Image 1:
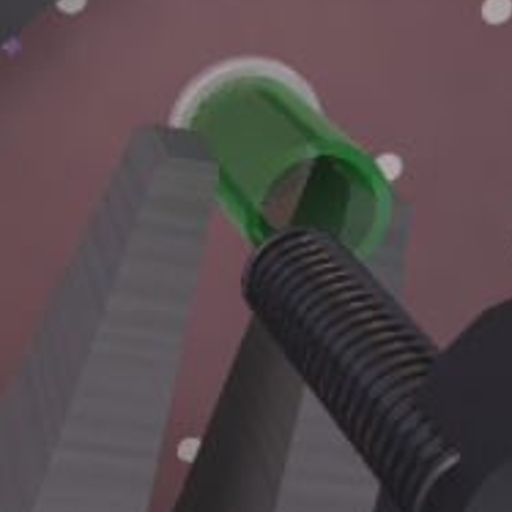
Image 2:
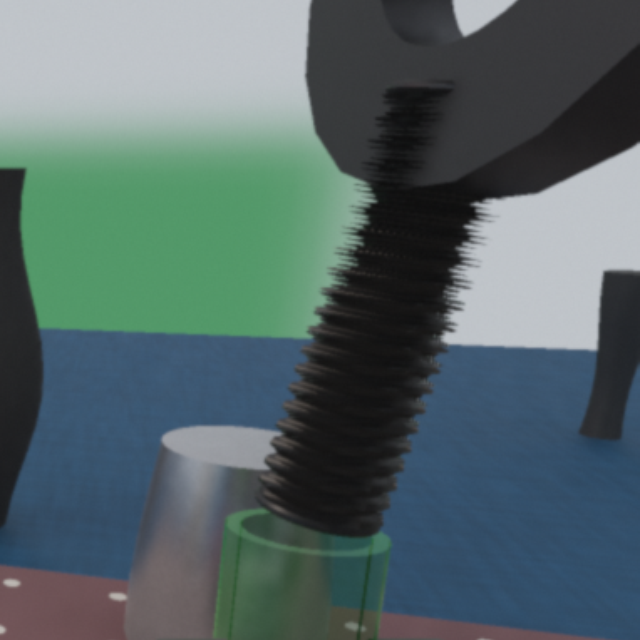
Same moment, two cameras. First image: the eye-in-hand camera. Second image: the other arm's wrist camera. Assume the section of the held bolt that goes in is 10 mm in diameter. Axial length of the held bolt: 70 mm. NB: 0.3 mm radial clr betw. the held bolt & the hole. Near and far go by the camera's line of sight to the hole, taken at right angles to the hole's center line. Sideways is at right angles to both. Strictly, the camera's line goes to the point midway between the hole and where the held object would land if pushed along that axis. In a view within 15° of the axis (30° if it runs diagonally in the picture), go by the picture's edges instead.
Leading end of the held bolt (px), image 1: [292, 271]
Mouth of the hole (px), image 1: [318, 211]
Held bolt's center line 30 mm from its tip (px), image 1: [457, 472]
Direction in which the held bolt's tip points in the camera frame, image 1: [-0.20, -0.47, 0.86]
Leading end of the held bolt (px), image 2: [314, 513]
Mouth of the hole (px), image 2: [305, 530]
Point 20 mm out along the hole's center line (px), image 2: [332, 305]
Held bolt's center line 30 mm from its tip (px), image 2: [446, 138]
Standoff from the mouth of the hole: 3 mm
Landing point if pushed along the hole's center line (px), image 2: [309, 549]
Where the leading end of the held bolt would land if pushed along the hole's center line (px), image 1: [282, 258]
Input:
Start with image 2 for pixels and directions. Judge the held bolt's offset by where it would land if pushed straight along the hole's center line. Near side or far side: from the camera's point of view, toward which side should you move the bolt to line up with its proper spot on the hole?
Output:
Far side
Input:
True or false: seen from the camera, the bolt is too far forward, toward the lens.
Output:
True
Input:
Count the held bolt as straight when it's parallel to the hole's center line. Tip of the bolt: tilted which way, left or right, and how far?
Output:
10° to the left
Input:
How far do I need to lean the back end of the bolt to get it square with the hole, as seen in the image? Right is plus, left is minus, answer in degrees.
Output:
-10°
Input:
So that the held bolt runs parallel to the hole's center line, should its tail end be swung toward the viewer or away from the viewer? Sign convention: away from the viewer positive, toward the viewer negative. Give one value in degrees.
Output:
1
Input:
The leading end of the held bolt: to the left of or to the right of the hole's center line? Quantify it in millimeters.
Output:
Right, 1 mm
